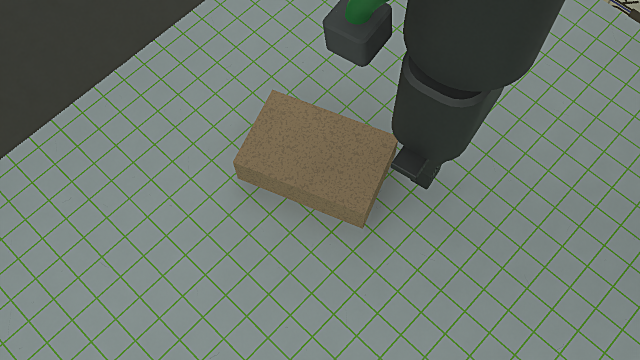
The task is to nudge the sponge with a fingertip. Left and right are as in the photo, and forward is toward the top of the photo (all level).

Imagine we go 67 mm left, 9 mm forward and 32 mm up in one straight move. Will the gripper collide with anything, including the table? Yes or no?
Yes
